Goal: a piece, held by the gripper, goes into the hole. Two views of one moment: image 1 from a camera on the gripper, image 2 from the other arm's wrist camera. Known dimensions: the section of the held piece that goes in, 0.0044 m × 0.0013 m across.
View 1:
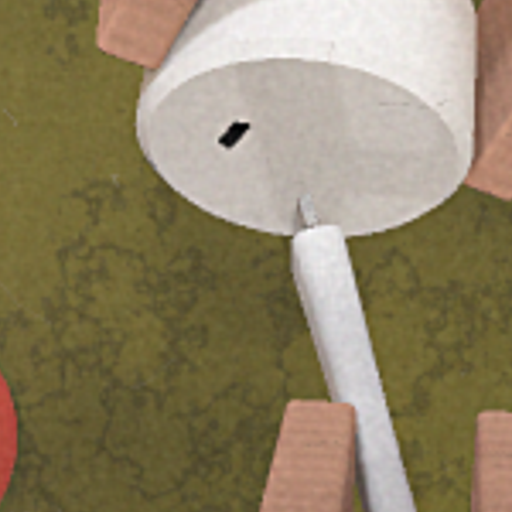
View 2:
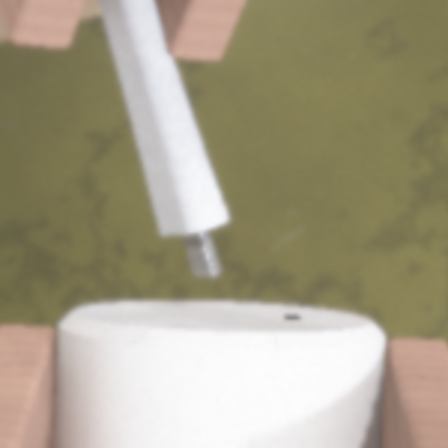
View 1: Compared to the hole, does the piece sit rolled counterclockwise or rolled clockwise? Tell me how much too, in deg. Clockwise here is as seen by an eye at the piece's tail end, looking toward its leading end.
Hard to tell from this view: somewhere between 23° counterclockwise and 53° counterclockwise. A closer look or another angle would help.
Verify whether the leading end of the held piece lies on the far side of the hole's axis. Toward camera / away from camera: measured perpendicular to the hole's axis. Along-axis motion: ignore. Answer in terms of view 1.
Yes
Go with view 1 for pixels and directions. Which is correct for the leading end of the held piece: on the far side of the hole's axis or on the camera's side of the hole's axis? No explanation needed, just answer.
Far side
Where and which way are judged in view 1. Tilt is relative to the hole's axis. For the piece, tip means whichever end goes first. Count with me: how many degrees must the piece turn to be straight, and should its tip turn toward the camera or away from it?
3 degrees, away from the camera.
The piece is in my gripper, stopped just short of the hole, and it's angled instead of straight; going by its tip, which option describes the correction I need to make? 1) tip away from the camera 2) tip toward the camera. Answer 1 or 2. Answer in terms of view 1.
1
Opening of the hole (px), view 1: [233, 134]
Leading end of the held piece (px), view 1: [303, 204]
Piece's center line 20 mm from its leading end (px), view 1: [357, 398]
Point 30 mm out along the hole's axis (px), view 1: [190, 432]
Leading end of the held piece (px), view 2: [208, 274]
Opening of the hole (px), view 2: [292, 317]
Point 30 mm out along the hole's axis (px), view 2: [302, 17]
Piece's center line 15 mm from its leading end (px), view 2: [165, 132]
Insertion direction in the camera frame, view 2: [-0.04, 1.00, -0.05]
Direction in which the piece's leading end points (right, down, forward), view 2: [0.29, 0.96, 0.03]
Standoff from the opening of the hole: 3.8 mm
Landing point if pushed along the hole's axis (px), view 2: [207, 312]
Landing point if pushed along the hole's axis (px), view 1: [307, 171]
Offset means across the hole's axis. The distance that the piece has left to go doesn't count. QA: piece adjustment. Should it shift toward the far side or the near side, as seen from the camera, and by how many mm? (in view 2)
Near side, 1.3 mm
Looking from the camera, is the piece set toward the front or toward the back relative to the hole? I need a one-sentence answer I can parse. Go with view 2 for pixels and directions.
It is set toward the back.
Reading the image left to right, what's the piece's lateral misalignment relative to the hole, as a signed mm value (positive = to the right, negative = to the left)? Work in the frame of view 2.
-8.5 mm
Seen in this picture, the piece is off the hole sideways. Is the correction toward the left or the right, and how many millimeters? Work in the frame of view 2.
Toward the right, 8.5 mm
